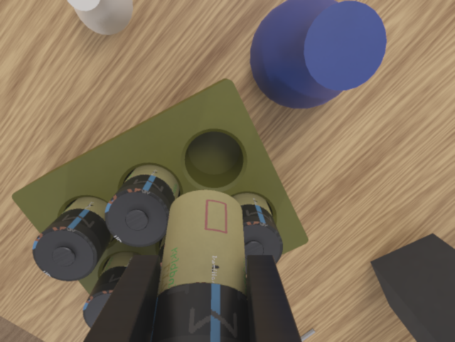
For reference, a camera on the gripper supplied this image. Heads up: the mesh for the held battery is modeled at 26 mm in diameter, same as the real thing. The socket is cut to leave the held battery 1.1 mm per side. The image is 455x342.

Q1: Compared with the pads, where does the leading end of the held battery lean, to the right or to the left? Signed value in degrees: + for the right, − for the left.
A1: -1

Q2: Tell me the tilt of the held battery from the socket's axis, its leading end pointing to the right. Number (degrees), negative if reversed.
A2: 1

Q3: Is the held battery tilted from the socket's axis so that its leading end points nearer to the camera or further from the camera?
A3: nearer

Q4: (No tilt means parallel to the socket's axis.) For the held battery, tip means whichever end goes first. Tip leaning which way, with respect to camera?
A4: Toward the camera.

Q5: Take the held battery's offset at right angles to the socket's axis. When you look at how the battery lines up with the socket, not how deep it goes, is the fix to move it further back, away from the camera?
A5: No

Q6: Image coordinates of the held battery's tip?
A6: (206, 212)

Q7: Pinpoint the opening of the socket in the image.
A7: (214, 161)

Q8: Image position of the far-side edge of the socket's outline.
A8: (213, 189)

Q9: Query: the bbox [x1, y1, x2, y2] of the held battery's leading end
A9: [170, 189, 242, 233]

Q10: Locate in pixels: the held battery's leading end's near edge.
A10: (206, 189)

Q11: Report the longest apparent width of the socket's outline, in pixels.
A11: 59 px

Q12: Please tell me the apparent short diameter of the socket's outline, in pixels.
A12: 57 px

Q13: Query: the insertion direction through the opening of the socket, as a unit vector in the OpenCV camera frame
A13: [-0.05, -0.31, 0.95]

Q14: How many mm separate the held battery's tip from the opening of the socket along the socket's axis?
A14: 39 mm

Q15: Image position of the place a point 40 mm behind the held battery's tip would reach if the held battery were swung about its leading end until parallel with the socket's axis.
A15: (202, 286)

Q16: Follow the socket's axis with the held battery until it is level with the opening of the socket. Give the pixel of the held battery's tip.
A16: (207, 178)

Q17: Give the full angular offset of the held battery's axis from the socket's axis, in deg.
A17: 27°
